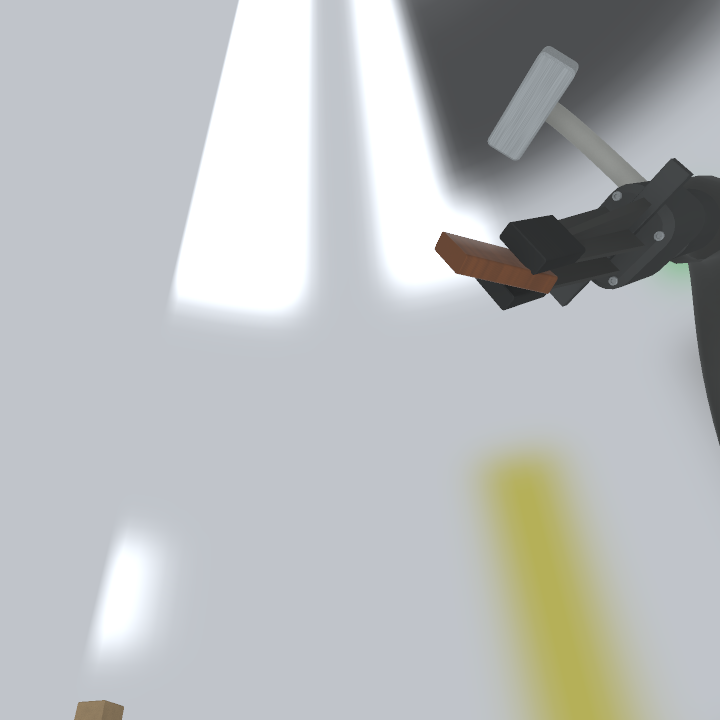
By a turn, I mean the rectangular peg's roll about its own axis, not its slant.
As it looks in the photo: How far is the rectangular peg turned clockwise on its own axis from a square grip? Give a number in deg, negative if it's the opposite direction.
-17
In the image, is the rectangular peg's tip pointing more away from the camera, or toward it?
Toward
